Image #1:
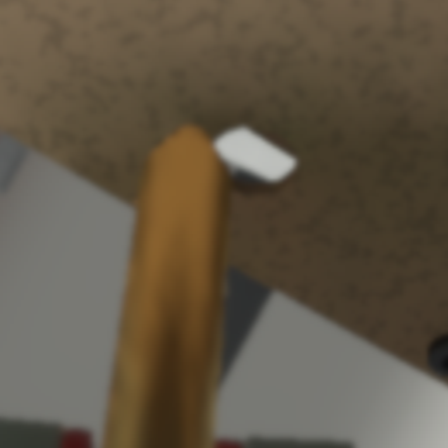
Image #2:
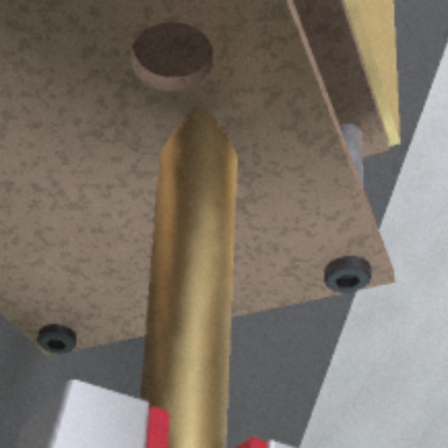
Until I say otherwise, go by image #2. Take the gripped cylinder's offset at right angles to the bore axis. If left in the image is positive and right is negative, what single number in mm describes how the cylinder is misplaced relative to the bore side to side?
-3.6 mm
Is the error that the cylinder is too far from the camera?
Yes
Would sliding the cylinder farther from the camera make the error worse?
Yes
